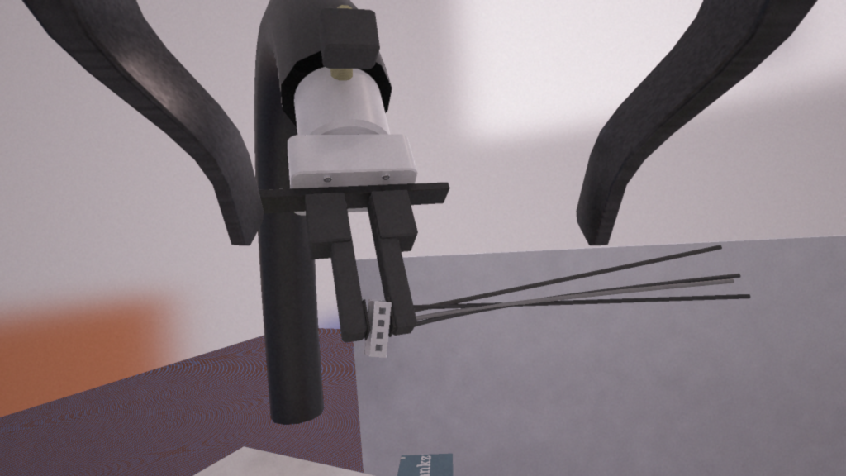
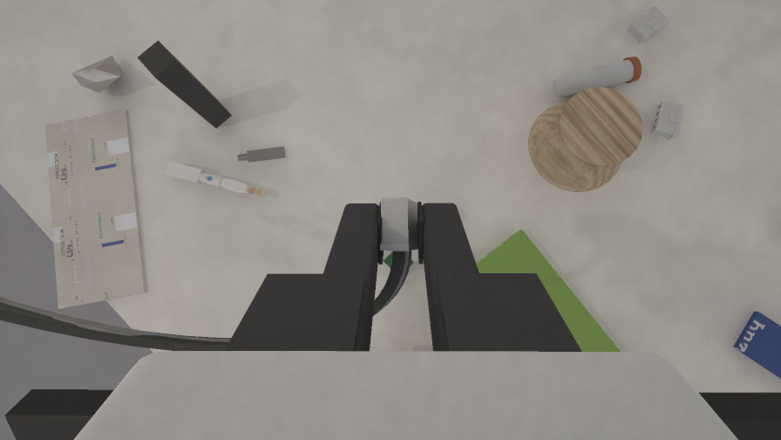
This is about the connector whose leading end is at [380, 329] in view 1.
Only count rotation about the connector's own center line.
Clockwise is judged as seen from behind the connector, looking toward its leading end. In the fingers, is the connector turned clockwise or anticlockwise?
Anticlockwise
